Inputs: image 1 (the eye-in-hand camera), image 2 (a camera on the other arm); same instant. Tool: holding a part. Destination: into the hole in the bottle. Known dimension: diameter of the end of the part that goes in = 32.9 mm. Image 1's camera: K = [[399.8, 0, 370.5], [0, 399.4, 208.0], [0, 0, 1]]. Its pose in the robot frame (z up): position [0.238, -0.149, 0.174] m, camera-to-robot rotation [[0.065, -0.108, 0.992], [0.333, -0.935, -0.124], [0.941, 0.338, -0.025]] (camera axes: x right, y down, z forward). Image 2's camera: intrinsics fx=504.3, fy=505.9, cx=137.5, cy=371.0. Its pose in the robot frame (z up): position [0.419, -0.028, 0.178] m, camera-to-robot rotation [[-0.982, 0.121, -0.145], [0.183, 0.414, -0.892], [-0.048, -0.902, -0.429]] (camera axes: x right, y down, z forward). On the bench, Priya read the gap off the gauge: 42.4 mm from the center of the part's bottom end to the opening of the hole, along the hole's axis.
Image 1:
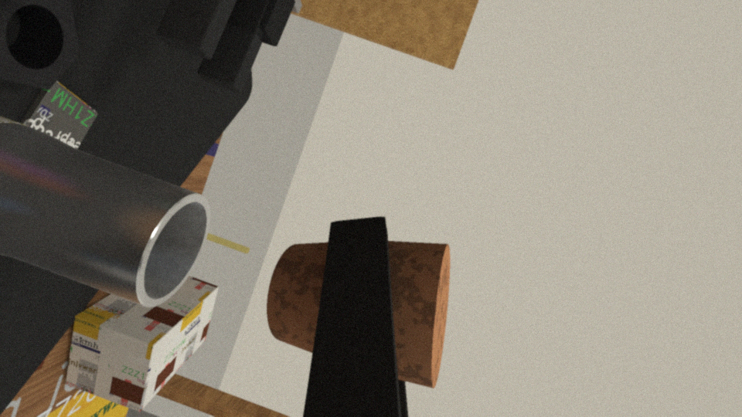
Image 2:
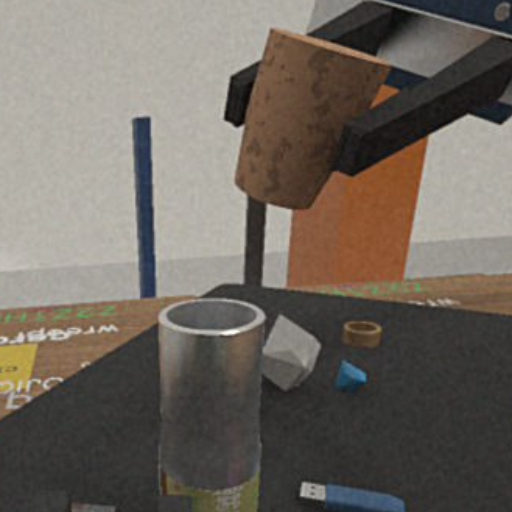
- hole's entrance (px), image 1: (178, 249)
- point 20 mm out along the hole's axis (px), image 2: (211, 260)
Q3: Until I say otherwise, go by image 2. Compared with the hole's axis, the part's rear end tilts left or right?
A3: right
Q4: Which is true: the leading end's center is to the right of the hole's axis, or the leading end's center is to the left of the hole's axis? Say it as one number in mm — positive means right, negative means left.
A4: 19.5
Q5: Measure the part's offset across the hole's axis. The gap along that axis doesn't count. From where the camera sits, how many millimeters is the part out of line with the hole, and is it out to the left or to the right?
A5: 19.5 mm, to the right
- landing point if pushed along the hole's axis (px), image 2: (264, 315)
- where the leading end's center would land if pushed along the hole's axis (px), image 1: (150, 239)
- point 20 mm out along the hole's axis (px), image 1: (235, 270)
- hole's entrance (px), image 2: (211, 314)
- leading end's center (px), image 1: (291, 291)
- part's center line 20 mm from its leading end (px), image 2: (298, 127)
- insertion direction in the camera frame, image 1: [-0.94, -0.34, 0.03]
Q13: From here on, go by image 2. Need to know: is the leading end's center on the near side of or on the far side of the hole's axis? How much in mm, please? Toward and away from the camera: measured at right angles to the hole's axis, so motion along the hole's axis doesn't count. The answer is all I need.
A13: near side, 0.2 mm
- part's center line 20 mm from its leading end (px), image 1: (360, 301)
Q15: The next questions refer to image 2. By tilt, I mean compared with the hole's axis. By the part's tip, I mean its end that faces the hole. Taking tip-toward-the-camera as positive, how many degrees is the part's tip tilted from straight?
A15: -11 degrees
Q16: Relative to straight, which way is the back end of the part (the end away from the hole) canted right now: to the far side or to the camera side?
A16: Camera side
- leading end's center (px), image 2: (272, 192)
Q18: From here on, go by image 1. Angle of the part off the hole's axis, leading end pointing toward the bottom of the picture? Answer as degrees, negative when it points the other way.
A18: 10
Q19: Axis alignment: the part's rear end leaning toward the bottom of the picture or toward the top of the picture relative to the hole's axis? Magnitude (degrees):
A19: up, 10°
